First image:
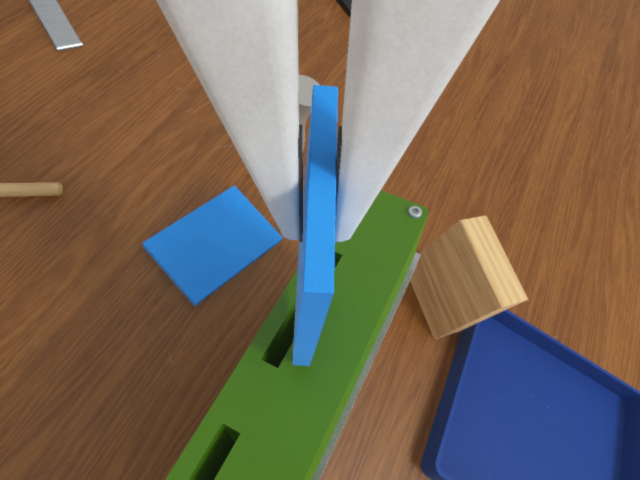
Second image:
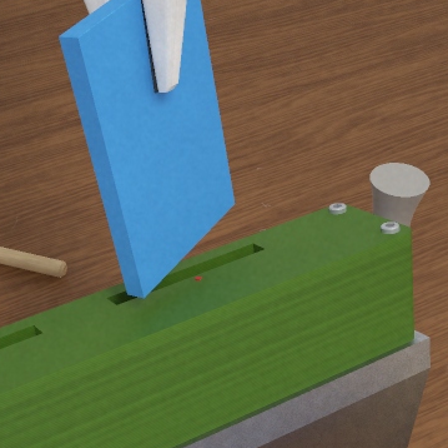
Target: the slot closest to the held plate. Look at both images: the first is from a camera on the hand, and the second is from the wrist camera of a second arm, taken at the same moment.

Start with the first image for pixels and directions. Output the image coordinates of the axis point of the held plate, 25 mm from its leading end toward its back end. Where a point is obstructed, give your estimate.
(308,266)

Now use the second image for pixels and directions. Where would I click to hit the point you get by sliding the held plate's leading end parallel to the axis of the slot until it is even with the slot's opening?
(187,273)

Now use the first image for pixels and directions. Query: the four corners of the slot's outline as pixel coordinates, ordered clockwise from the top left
(327,248), (342,254), (277,368), (260,359)

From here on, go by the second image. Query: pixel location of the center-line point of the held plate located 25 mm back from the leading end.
(167,172)

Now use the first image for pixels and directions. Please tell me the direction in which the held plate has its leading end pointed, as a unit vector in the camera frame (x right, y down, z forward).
[-0.08, 0.43, 0.90]

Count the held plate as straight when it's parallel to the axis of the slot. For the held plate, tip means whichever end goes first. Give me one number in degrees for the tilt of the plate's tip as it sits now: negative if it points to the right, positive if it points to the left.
+3°

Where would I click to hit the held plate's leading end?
(304,292)

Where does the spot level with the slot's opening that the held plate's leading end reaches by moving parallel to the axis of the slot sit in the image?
(304,303)

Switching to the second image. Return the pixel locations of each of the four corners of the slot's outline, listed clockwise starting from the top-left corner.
(106,298), (253,243), (265,249), (116,305)

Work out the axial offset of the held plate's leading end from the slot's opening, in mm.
8.1

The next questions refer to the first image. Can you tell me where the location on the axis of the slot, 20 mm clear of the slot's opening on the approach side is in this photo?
(304,275)

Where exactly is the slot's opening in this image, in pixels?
(304,303)

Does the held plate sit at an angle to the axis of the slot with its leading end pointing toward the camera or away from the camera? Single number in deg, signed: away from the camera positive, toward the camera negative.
10

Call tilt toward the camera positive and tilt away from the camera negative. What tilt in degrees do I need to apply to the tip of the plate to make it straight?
+10°

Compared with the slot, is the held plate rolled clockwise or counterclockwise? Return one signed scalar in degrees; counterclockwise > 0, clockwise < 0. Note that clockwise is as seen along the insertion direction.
25

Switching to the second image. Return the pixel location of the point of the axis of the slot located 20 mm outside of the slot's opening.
(178,209)

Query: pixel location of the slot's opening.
(187,273)

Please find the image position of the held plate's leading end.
(183,247)

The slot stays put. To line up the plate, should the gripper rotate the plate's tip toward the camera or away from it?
Rotate the tip 10° toward the camera.

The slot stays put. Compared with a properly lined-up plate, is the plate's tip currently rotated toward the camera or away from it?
The tip is rotated 10° away from the camera.
